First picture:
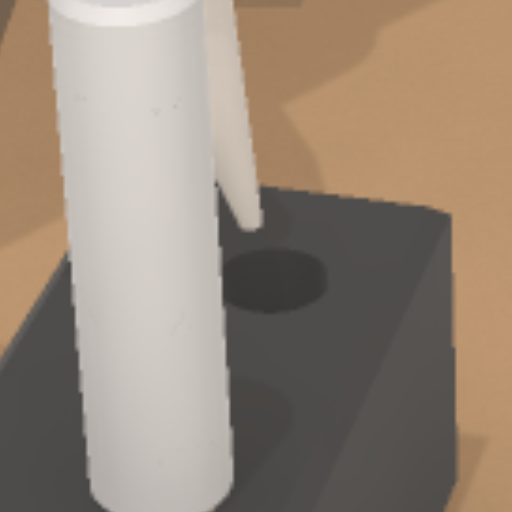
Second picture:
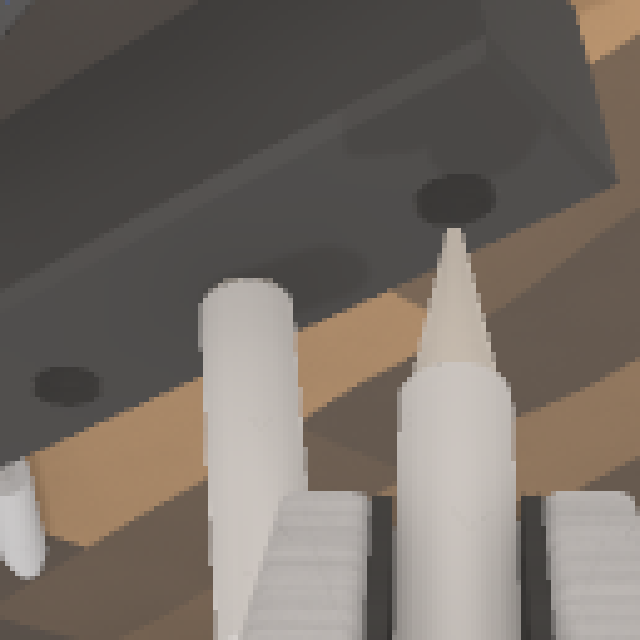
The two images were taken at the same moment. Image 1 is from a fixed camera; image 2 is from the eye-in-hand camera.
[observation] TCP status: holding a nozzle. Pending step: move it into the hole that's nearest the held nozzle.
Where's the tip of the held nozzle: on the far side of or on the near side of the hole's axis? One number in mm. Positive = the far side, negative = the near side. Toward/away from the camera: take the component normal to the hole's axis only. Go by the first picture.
0.3
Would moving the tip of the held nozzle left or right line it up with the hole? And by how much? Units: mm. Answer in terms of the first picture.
right, 1.5 mm
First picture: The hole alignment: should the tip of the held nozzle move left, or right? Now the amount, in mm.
right, 1.5 mm
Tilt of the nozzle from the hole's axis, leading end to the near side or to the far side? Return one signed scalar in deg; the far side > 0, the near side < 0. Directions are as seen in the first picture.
-5
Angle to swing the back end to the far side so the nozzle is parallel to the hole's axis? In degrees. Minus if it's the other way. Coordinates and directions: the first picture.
-5
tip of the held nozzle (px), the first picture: [251, 224]
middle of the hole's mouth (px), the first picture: [272, 280]
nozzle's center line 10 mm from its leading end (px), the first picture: [219, 123]
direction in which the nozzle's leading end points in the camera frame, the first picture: [0.29, 0.88, 0.38]
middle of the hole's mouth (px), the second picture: [455, 200]
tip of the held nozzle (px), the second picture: [453, 233]
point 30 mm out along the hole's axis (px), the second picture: [492, 429]
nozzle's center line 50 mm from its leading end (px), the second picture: [457, 612]
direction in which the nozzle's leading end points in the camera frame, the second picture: [0.00, -0.68, 0.73]
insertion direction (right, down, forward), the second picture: [-0.12, -0.81, 0.58]
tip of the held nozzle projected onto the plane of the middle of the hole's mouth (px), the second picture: [447, 194]
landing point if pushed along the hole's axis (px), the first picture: [255, 278]
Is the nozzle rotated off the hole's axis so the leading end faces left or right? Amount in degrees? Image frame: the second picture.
right, 6°
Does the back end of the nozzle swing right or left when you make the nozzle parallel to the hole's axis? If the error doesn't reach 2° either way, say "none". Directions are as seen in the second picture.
right
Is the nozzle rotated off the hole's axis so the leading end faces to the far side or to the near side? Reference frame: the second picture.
far side
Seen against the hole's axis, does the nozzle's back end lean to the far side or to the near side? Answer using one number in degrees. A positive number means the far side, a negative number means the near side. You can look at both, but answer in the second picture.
-12
